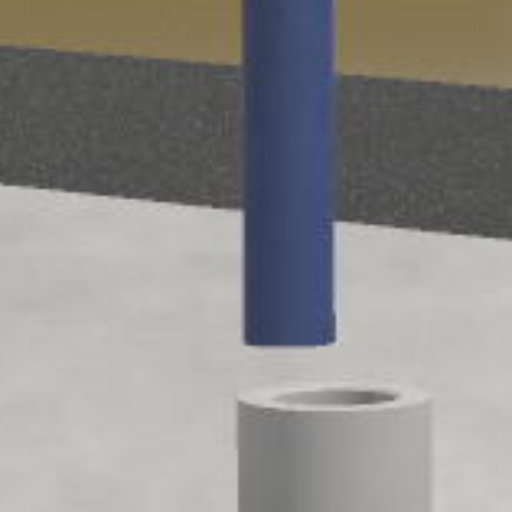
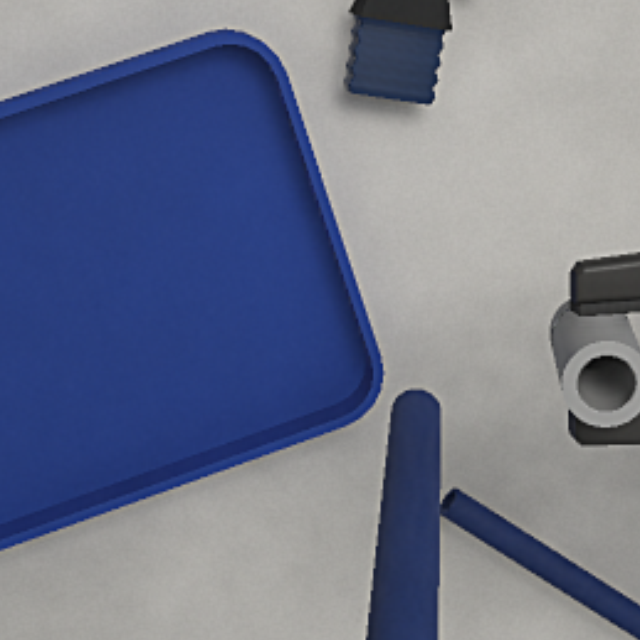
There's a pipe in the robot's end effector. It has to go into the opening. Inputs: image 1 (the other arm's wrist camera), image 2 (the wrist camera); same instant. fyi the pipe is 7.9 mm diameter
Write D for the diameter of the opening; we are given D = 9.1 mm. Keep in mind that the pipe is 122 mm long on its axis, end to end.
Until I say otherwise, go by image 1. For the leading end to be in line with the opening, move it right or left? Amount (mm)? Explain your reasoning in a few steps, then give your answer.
Leading end at (289, 341), opening at (334, 395)
Gap along the axis ≈ 0.2 mm
Pushed straight in, it lands at (289, 343)
Its miss has a component of 44.9 px left
Scale that way ≈ 12.67 px/mm
Offset = 44.9 / 12.67 = 3.5 mm
Answer: 3.5 mm right

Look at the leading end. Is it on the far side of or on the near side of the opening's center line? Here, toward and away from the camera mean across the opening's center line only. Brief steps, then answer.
Image 1: leading end at (289, 341), opening at (334, 395)
Image 2: leading end at (416, 412), opening at (606, 384)
Let g be the gap along the axis, d the offset away from image 1's camera, and s the offset to the right in image 1
s ≈ -3.5 mm
In image 1 it looks 4.6 mm out along the axis: 0.99 g + 0.15 d = 4.6
In image 2 it looks -29.6 mm across the axis (right is positive): -0.96 d + 0.28 s = -29.6
Solving: g = 0.1 mm, d = 29.8 mm
Answer: Far side
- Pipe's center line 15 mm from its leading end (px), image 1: (288, 166)
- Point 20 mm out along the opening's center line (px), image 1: (333, 117)
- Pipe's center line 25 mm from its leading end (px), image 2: (412, 466)
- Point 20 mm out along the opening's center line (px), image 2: (619, 424)
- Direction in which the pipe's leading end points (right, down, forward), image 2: [0.03, -0.25, 0.97]
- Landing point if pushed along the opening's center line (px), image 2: (416, 412)
